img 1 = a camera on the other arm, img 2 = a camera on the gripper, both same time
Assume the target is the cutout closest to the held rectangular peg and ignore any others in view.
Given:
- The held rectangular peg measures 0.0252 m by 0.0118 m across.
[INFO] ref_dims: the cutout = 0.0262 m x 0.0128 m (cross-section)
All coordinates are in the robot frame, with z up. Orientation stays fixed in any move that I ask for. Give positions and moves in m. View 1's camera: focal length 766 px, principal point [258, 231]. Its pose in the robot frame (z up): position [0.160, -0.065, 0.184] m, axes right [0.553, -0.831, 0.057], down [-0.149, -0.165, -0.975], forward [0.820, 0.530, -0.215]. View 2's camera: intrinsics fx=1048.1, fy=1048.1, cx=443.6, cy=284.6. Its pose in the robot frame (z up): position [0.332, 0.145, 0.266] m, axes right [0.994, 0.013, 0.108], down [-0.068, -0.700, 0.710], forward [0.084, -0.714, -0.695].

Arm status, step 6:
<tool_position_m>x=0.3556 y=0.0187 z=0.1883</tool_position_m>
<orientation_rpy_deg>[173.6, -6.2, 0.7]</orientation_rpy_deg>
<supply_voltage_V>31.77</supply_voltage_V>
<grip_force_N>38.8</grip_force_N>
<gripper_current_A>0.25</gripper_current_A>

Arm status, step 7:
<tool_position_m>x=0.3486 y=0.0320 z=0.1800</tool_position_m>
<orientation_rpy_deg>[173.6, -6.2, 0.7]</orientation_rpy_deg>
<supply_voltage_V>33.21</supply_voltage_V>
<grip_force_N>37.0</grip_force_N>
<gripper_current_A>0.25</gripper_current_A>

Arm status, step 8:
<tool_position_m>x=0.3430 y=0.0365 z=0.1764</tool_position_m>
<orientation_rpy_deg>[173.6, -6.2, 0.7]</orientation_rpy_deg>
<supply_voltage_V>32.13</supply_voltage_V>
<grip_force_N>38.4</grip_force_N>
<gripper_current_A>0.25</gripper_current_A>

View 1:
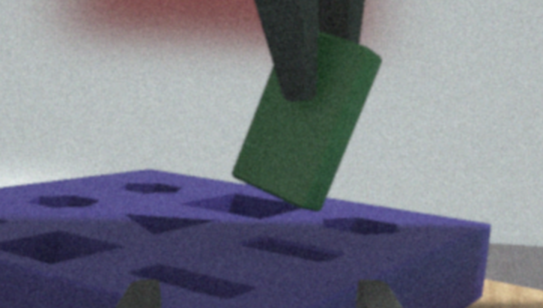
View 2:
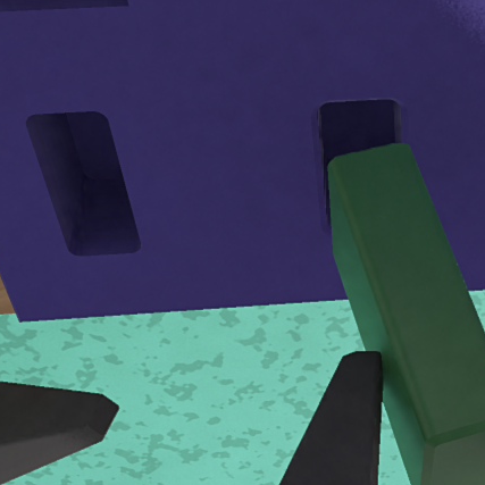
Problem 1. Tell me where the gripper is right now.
x=0.3430 y=0.0365 z=0.1764
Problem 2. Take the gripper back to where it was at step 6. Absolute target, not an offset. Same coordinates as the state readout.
x=0.3556 y=0.0187 z=0.1883
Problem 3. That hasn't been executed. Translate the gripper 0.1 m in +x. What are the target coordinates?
x=0.4430 y=0.0365 z=0.1764
